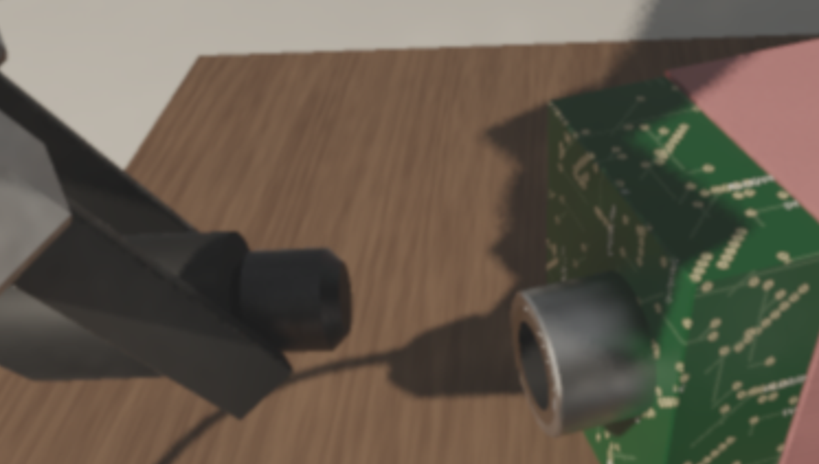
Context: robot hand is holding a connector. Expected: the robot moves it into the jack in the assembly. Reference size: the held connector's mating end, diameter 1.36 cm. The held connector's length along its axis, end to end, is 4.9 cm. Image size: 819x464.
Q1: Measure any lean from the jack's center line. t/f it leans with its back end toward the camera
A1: false
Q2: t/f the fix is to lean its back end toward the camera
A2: true
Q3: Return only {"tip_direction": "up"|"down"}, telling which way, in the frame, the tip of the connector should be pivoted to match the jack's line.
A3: {"tip_direction": "up"}
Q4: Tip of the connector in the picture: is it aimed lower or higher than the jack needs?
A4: lower
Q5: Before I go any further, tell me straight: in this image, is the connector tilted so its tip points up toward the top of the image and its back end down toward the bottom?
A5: No
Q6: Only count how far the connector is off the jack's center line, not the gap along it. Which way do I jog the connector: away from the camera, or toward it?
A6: away
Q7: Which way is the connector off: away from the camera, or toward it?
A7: toward
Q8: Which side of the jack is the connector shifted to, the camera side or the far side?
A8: The camera side, 15 mm.
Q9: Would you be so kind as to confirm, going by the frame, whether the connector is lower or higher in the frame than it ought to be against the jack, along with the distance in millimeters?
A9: Higher, 15 mm
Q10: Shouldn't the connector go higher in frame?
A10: No
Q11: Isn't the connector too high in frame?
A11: Yes
